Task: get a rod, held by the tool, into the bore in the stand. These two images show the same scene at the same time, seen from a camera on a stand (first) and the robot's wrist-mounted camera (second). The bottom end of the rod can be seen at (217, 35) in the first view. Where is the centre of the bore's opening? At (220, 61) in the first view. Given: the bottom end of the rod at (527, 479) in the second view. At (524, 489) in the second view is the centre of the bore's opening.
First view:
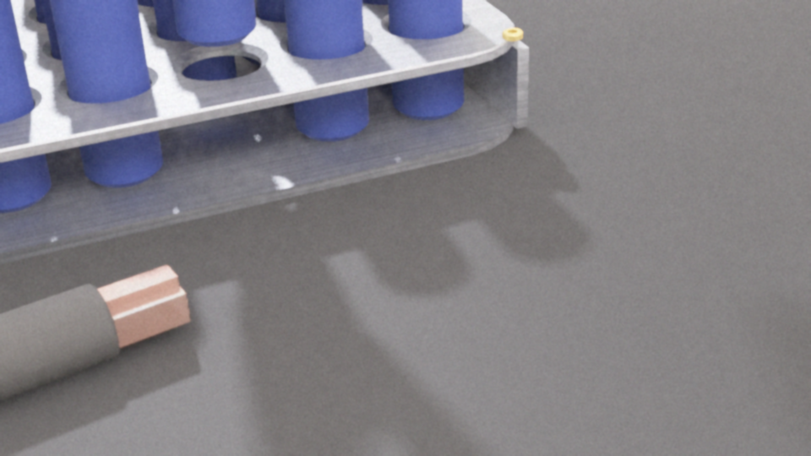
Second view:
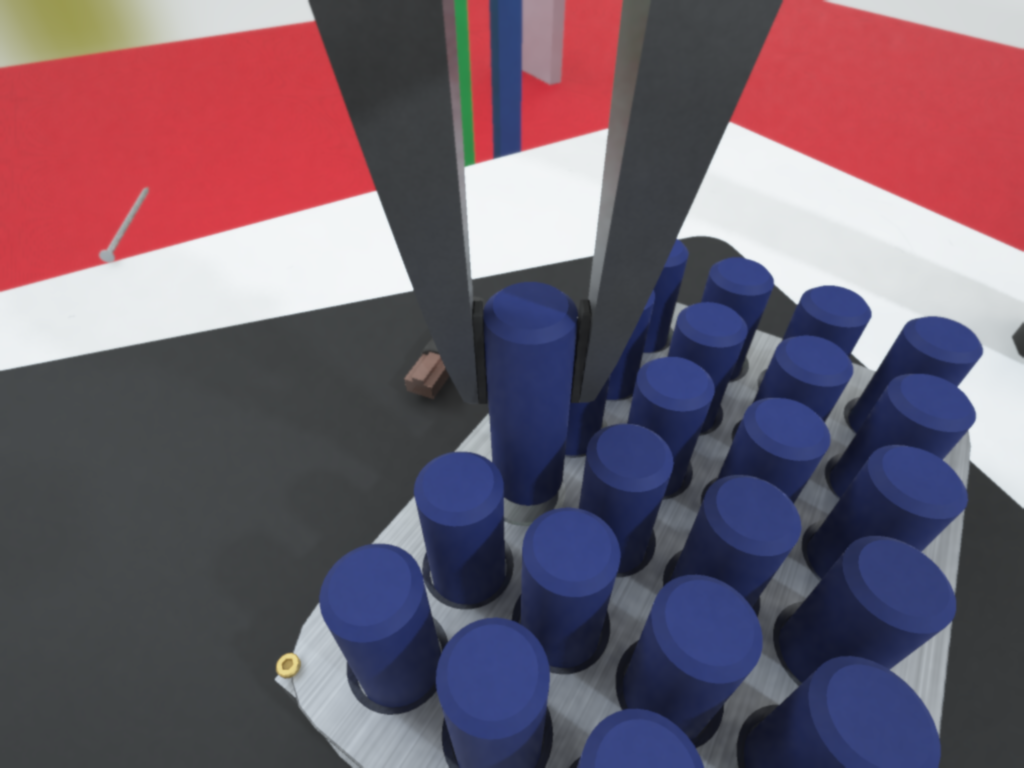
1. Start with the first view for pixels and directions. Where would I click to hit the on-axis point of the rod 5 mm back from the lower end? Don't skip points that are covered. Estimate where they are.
(215, 15)
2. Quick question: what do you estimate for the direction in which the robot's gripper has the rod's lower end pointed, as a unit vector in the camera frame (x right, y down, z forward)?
[0.02, 0.86, 0.51]
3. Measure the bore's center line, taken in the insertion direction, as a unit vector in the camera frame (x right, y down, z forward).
[0.04, 0.86, 0.52]
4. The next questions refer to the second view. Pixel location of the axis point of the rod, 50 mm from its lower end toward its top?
(529, 343)
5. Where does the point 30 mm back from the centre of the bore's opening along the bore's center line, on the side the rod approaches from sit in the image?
(525, 418)
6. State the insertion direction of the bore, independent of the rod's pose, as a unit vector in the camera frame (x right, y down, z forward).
[0.01, 0.70, 0.71]
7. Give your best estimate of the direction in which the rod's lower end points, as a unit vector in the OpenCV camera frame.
[0.02, 0.69, 0.72]
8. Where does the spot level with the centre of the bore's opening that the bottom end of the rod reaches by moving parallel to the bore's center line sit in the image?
(527, 492)
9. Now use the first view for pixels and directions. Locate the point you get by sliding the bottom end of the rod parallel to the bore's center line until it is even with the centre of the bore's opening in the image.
(220, 58)
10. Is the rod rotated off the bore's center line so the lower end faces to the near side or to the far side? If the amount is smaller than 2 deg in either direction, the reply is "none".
none
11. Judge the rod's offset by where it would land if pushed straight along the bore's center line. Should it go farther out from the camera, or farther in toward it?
Farther in toward the camera, 1.4 mm.
